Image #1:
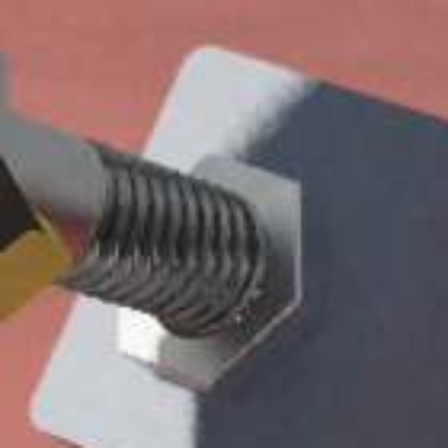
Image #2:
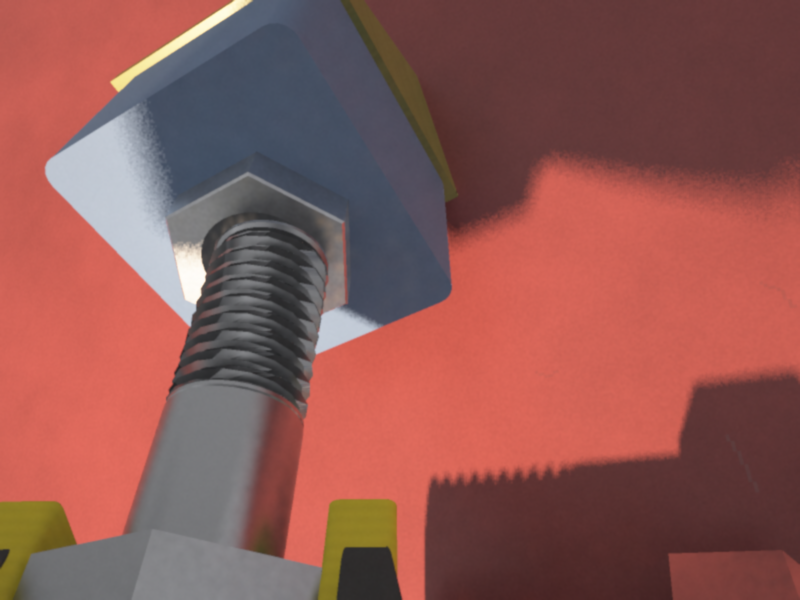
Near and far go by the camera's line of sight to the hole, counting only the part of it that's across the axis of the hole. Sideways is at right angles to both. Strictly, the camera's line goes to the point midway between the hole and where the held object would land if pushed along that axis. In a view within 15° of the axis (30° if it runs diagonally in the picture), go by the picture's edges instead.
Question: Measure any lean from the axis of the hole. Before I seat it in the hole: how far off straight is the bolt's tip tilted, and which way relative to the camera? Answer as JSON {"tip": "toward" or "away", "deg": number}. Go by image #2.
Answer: {"tip": "toward", "deg": 11}

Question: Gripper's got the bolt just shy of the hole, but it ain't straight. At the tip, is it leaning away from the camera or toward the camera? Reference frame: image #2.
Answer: Toward

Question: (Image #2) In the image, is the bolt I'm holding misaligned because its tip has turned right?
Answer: No

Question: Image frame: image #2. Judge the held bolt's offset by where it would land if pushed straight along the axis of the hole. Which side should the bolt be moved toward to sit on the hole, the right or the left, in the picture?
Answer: left

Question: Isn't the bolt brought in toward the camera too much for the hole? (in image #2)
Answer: Yes

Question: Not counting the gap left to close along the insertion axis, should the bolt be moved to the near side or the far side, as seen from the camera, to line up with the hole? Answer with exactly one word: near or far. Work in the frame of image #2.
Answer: far

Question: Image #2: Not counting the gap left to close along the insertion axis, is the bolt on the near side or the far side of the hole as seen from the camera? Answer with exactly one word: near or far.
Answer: near
